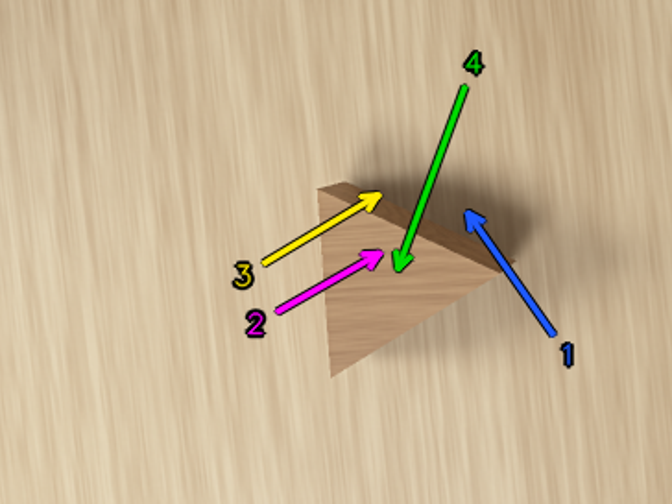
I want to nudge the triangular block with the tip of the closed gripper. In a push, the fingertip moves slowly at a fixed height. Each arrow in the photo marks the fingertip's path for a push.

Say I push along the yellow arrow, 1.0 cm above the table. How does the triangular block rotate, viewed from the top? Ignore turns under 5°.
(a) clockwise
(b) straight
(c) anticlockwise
a
